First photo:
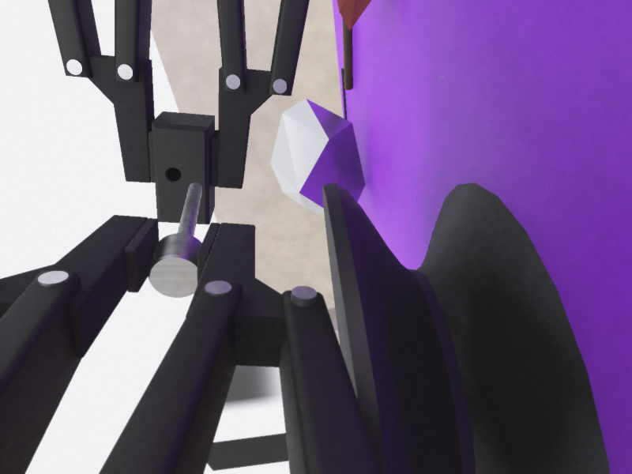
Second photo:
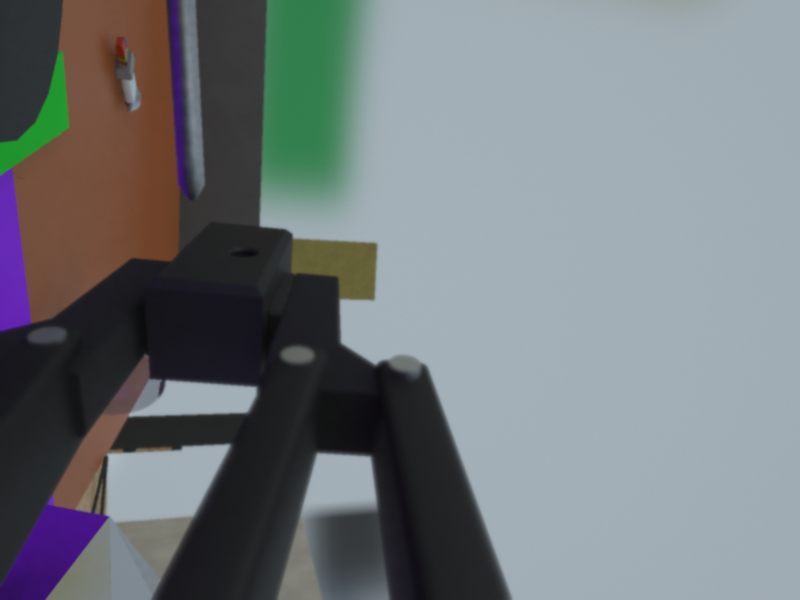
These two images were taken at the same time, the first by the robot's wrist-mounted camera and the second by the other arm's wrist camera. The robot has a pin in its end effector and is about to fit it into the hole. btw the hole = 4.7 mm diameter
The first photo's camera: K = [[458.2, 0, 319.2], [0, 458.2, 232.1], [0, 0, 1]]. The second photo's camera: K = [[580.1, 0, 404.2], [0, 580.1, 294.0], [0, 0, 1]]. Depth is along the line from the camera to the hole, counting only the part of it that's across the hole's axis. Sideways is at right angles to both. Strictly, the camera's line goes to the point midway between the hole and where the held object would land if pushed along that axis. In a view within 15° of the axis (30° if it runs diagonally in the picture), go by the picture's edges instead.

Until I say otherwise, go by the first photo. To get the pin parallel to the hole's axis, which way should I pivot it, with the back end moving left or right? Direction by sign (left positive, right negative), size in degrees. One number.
+5
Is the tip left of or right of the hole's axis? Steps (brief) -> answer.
Tip at x=196, y=185, hole at x=173, y=175
Gap along the axis ≈ 9.1 mm
Pushed straight in, it lands at x=200, y=175
Its miss has a component of 24.2 px right
Scale that way ≈ 3.07 px/mm
Offset = 24.2 / 3.07 = 7.9 mm
=> Right
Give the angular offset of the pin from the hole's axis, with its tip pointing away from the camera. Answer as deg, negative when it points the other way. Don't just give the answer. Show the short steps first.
Tip at x=196, y=185
50 mm back along its center line: x=176, y=277
If it were straight, that would be at x=163, y=264
The difference has a component of 7.9 px away from the camera
At about 3.7 px/mm, that's 7.9 / 3.7 = 2.1 mm
Its back end leans asin(2.1 / 50) = 2° that way, so its tip points toward the camera
=> -2
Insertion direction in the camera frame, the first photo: [-0.09, -0.45, 0.89]
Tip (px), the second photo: x=192, y=199
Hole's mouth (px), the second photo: x=243, y=252
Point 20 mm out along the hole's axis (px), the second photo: x=244, y=142
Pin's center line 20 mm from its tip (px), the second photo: x=185, y=79
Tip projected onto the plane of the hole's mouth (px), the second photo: x=193, y=248
